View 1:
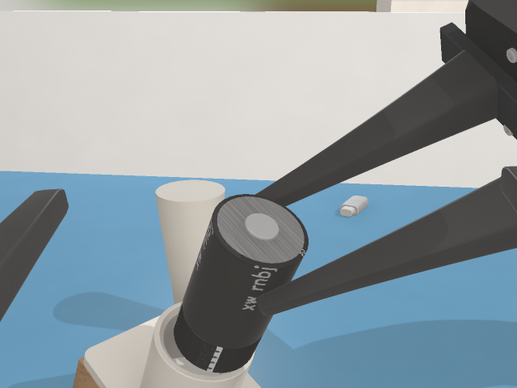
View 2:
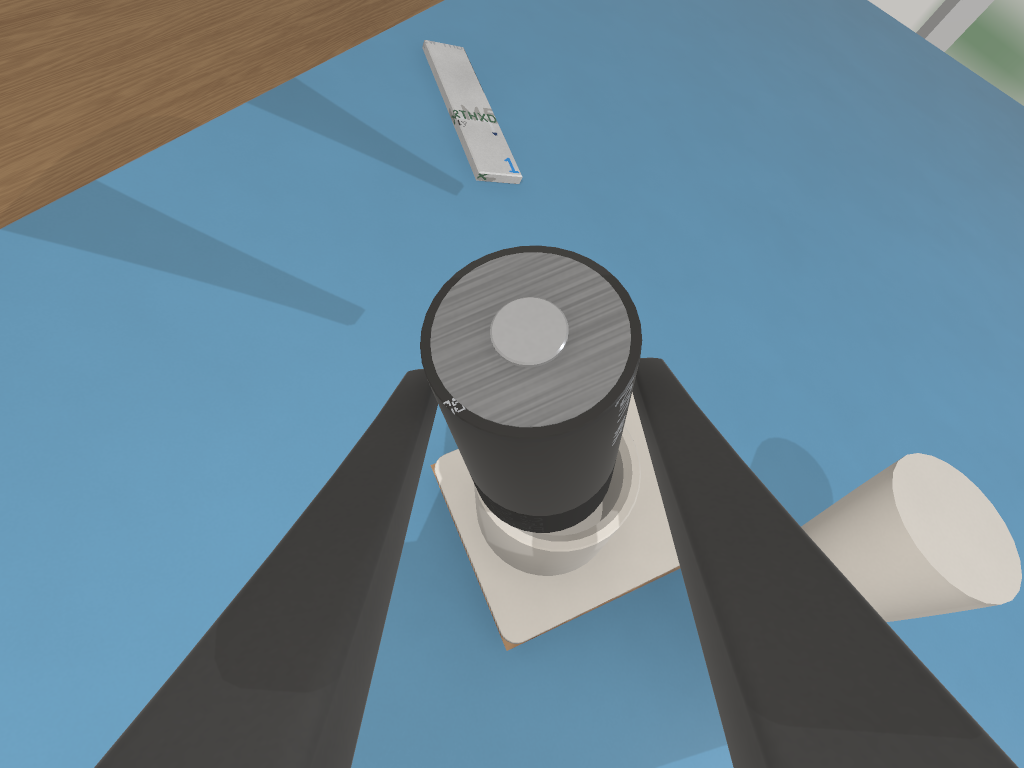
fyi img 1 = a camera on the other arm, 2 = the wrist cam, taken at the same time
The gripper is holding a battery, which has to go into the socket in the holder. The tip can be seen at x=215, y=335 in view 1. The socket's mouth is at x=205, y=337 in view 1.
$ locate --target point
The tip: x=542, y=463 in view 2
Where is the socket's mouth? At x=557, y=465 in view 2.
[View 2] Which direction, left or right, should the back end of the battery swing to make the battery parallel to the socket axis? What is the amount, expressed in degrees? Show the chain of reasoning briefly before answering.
Tip at x=542, y=463
50 mm back along its center line: x=532, y=367
If it were straight, that would be at x=564, y=367
The difference has a component of 31.0 px left
At about 6.11 px/mm, that's 31.0 / 6.11 = 5.1 mm
Its back end leans asin(5.1 / 50) = 6° that way, so its tip points right
Answer: right, 6°
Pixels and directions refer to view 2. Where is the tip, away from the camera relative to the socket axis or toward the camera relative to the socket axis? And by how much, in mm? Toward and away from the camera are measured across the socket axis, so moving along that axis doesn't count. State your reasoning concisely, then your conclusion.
View 2: tip at x=542, y=463, socket at x=557, y=465
View 1: tip at x=215, y=335, socket at x=205, y=337
Let g be the gap along the axis, d the offset away from view 2's camera, and s the offset to the right in view 2
s ≈ -3.6 mm
In view 2 it looks -0.6 mm out along the axis: 0.32 g + 0.95 d + 0.03 s = -0.6
In view 1 it looks 1.8 mm out along the axis: 0.67 g - 0.16 d + 0.73 s = 1.8
Solving: g = 6.0 mm, d = -2.5 mm
Answer: toward, 2.5 mm
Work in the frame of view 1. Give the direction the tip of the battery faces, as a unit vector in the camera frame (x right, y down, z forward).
[-0.29, 0.73, 0.62]
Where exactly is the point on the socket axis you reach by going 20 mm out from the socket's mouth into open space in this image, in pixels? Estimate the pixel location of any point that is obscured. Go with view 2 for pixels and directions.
x=566, y=437
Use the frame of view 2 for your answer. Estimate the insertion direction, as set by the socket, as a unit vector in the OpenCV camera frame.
[-0.03, 0.43, 0.90]
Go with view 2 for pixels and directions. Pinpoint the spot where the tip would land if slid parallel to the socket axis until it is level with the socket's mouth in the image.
x=540, y=470
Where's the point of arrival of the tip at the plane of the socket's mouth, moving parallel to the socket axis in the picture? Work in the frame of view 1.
x=211, y=345
